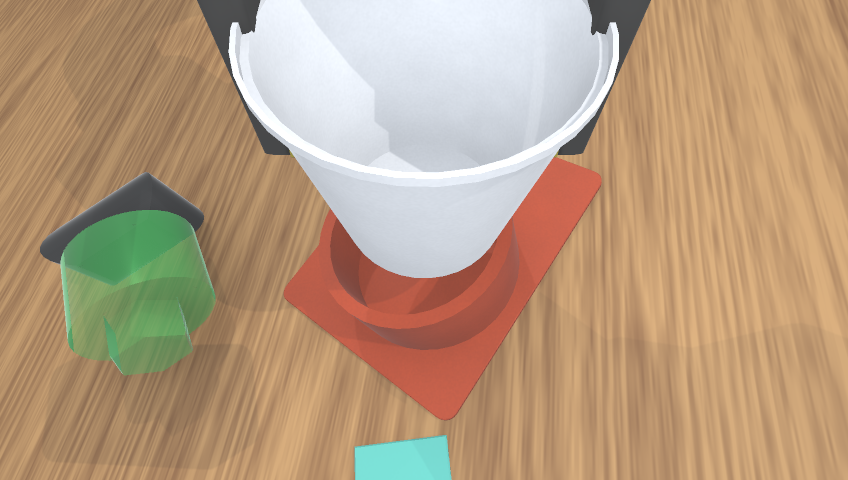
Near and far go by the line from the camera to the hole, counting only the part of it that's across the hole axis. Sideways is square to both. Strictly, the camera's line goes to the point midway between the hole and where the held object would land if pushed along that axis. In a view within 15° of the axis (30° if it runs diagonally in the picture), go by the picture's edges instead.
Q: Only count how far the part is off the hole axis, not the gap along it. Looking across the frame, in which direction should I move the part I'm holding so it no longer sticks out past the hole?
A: To the left.
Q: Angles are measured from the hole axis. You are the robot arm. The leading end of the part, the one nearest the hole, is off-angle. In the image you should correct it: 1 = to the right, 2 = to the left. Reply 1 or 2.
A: 1
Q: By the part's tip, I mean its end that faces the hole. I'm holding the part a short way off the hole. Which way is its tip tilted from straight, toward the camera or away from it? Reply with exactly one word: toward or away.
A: away
